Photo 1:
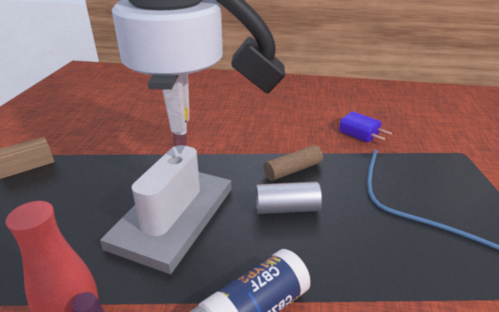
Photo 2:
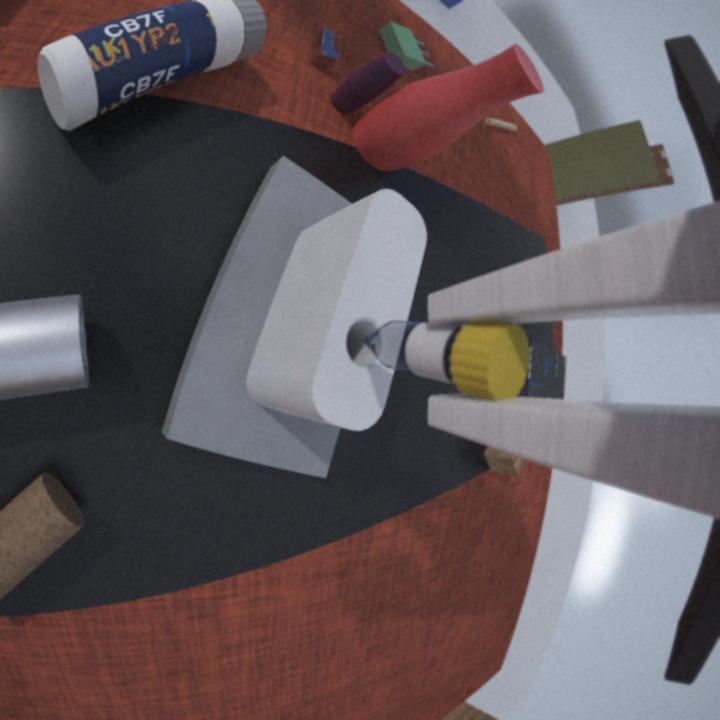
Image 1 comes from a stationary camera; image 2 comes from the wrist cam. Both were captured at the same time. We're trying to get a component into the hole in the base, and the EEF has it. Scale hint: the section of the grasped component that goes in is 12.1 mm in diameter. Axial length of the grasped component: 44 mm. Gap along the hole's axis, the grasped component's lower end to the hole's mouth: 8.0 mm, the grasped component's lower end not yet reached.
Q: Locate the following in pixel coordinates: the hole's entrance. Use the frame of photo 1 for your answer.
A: (174,159)
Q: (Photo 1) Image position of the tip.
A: (179,153)
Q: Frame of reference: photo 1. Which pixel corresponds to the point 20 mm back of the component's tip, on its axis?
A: (179,133)
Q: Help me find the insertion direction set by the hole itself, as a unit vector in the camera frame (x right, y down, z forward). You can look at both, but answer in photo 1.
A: [0.00, 0.83, 0.56]
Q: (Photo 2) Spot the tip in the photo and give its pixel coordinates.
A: (368,340)
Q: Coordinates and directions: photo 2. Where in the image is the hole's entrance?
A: (366,343)
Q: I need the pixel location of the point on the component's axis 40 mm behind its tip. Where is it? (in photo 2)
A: (492,360)
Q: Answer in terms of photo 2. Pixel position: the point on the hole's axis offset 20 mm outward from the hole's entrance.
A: (416,340)
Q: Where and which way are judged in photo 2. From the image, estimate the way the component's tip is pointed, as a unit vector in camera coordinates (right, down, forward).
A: [-0.57, -0.14, 0.81]
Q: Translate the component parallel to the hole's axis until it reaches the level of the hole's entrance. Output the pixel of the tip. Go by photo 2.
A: (350,341)
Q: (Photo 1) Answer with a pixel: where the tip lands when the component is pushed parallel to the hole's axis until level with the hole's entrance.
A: (180,160)
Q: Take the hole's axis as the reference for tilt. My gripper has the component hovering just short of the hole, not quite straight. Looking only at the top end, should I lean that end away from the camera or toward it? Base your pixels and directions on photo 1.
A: Toward the camera.
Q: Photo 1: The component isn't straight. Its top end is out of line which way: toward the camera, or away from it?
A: away
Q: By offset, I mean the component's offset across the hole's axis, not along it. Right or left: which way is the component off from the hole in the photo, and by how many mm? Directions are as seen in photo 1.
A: Right, 6 mm
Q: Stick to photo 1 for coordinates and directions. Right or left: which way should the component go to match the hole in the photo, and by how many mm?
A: Left, 6 mm
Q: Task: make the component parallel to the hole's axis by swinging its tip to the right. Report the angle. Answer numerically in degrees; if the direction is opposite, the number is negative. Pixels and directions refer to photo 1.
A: +6
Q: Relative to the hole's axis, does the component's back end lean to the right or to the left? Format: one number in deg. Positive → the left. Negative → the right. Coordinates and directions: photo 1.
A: -6
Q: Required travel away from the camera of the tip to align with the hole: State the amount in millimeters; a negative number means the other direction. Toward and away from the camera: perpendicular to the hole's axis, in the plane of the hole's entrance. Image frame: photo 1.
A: +2
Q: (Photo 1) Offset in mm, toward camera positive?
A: 2 mm
